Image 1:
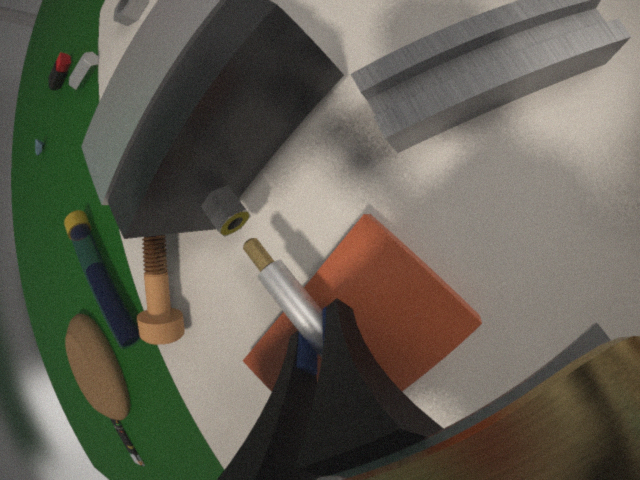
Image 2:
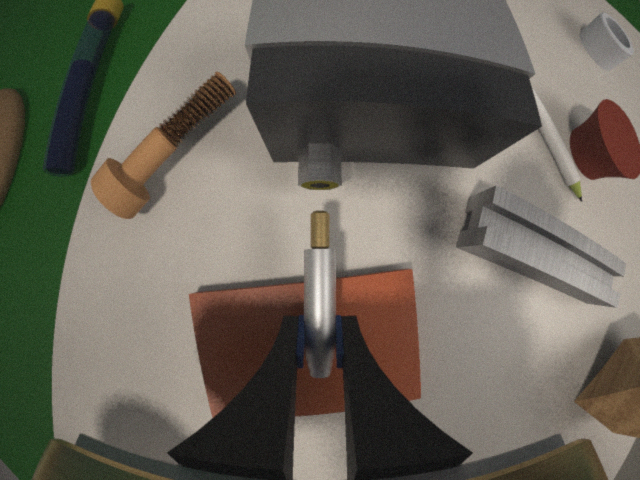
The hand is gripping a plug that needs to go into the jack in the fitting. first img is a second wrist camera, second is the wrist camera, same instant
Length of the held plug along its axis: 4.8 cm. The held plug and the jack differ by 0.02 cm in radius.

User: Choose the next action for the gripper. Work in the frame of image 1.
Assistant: It's lined up and straight, so guide it straight in.
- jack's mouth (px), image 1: (235, 223)
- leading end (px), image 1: (248, 241)
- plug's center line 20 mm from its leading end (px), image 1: (287, 292)
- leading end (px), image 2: (319, 211)
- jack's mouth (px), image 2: (319, 185)
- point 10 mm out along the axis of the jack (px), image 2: (319, 219)
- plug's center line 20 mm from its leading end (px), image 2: (319, 281)
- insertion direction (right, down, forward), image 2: [0.00, -1.00, 0.07]
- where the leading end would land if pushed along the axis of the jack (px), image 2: (319, 185)
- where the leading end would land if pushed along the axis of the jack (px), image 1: (235, 223)
